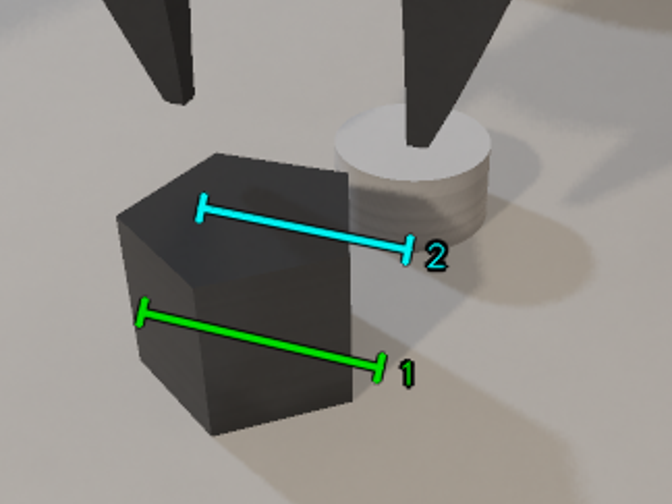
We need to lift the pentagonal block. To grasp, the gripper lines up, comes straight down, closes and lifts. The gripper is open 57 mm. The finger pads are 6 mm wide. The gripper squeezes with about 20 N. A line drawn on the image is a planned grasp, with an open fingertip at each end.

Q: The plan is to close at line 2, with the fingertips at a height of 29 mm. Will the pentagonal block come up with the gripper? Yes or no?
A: Yes
